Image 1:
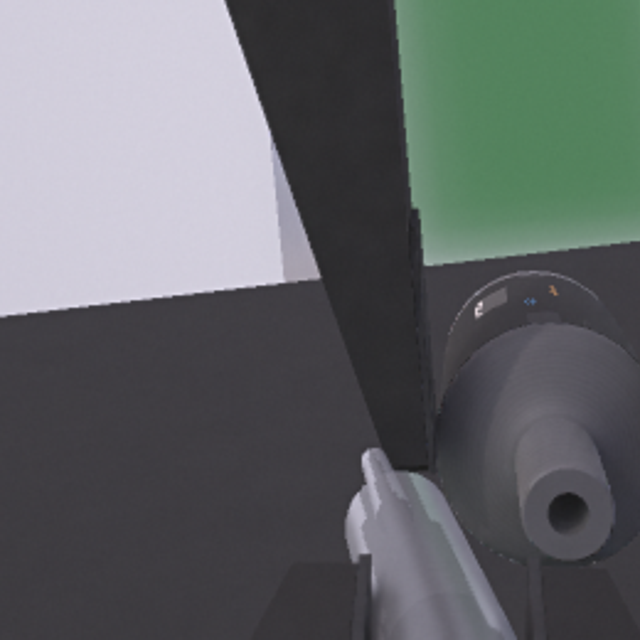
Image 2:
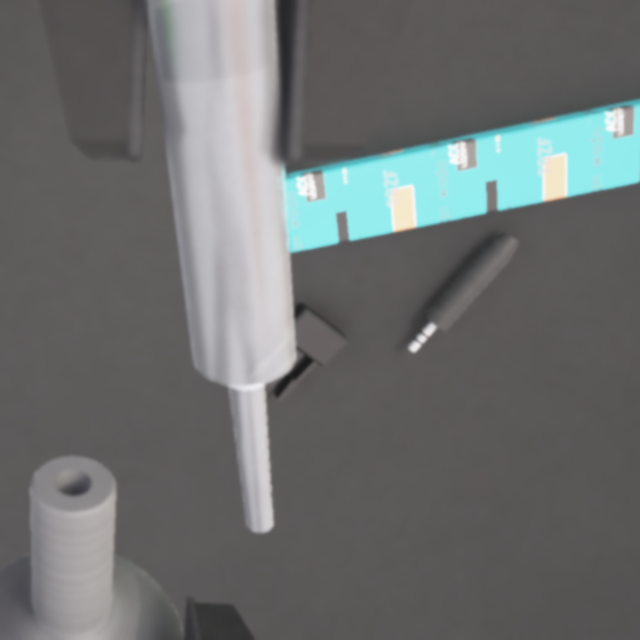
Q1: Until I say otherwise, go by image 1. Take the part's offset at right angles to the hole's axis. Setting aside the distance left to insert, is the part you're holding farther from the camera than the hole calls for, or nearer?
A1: Nearer
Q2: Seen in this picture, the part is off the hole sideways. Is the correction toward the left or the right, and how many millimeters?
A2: Toward the right, 23.6 mm
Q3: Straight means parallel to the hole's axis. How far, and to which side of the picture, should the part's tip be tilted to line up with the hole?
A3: 10.4° to the right
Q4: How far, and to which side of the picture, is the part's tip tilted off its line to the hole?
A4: 10.4° to the left
